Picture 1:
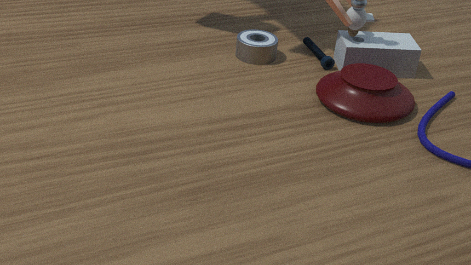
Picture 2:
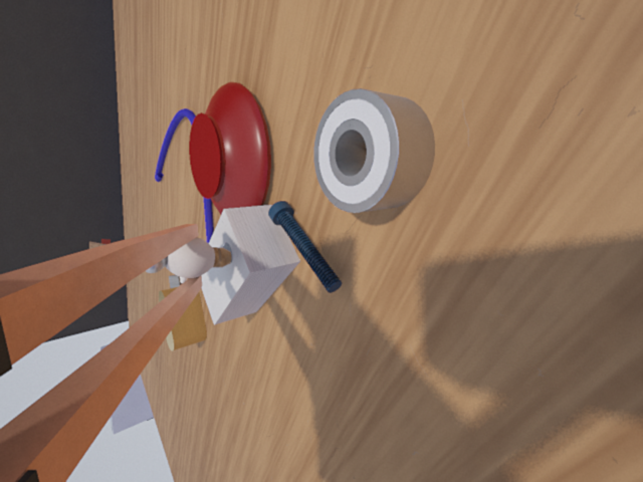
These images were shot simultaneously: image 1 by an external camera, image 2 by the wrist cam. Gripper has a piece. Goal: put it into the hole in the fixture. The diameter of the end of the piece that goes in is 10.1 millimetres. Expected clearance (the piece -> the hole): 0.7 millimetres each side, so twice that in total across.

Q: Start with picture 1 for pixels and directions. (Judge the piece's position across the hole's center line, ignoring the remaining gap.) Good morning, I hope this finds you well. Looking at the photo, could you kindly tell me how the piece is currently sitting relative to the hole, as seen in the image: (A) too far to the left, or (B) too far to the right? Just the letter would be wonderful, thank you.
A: A

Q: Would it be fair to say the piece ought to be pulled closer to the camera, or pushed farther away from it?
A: pulled

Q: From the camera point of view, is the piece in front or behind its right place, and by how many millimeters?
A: Behind, 3 mm

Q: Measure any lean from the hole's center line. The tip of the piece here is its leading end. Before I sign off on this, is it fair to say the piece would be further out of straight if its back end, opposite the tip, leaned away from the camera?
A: No

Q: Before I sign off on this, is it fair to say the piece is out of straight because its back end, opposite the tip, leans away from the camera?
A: No
